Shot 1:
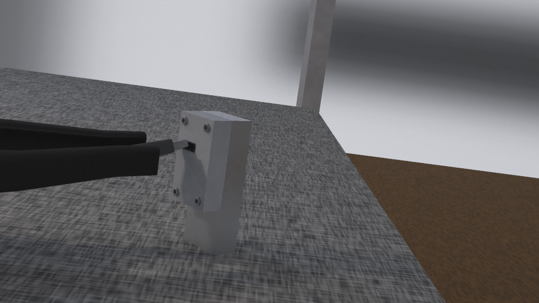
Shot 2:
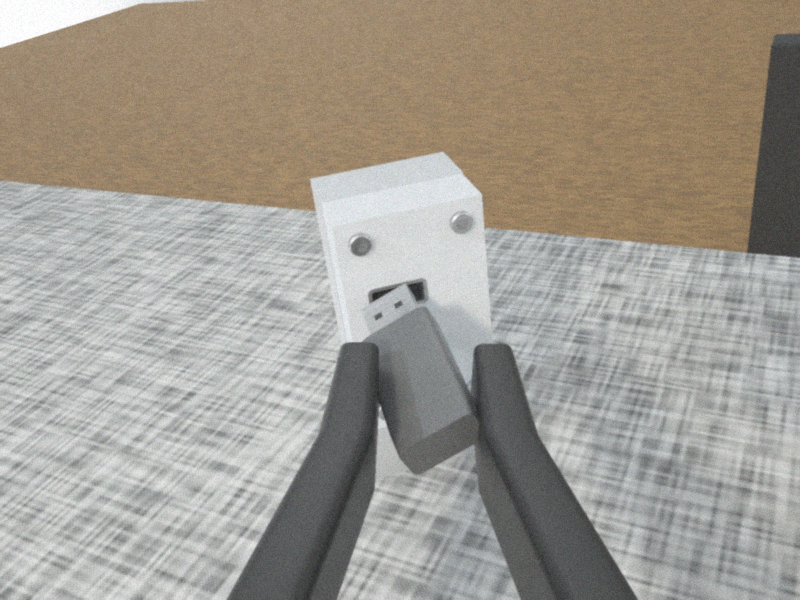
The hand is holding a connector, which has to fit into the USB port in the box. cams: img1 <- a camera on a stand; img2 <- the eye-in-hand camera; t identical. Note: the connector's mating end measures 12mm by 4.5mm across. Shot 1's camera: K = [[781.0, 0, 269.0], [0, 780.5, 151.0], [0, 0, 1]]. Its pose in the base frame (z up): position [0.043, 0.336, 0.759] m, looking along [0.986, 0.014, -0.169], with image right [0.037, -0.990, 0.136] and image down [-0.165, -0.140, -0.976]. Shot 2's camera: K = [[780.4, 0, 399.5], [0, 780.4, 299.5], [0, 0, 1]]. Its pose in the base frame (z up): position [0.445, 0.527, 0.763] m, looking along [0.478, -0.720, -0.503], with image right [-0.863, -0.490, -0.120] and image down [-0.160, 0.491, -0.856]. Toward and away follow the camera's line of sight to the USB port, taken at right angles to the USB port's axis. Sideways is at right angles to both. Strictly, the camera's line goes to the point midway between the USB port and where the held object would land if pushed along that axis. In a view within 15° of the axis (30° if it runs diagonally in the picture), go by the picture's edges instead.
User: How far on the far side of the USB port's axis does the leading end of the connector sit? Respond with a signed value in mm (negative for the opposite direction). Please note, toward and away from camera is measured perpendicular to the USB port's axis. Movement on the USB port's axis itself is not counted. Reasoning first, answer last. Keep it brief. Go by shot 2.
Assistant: Shot 2: tip at (387, 301), USB port at (398, 296)
Shot 1: tip at (183, 144), USB port at (189, 146)
Let g be the gap along the axis, d the offset away from shot 2's camera, and s the offset to the right in shot 2
s ≈ -3.0 mm
In shot 2 it looks -0.1 mm out along the axis: 0.52 g + 0.85 d + 0.01 s = -0.1
In shot 1 it looks 3.7 mm out along the axis: 0.81 g - 0.04 d - 0.59 s = 3.7
Solving: g = 2.3 mm, d = -1.5 mm
Final answer: -1.5
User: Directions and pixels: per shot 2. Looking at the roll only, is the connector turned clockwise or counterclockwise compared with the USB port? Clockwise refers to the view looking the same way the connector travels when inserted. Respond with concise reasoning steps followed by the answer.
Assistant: Across its tip, its midline runs from (365, 314) to (409, 288)
Matched to the USB port, that would run from (362, 307) to (412, 296)
So it's rolled about 23° counterclockwise
Final answer: counterclockwise
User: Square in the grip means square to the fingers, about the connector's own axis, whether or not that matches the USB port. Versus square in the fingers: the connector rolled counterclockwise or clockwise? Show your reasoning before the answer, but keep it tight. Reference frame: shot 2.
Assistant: Across its tip, its midline runs from (365, 314) to (409, 288)
Square in the fingers, that would run from (361, 305) to (412, 298)
So it's rolled about 28° counterclockwise
Final answer: counterclockwise
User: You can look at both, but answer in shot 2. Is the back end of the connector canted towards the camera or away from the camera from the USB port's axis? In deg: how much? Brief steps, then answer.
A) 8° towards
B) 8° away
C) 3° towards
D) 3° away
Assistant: If it were straight, the connector would be seen about 31° from end-on
It's seen about 39° from end-on
Its back end leans 39 - 31 = 8° away from the camera, so its tip points towards the camera
Final answer: B
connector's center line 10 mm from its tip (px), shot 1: (169, 147)
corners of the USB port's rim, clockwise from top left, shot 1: (183, 140), (195, 144), (194, 152), (182, 148)
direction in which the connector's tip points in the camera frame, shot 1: [0.76, -0.15, 0.63]
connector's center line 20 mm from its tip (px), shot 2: (408, 357)
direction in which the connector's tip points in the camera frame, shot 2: [-0.24, -0.59, 0.77]
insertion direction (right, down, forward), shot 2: [-0.24, -0.47, 0.85]
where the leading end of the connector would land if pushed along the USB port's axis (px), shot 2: (384, 297)
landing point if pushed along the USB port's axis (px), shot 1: (186, 144)
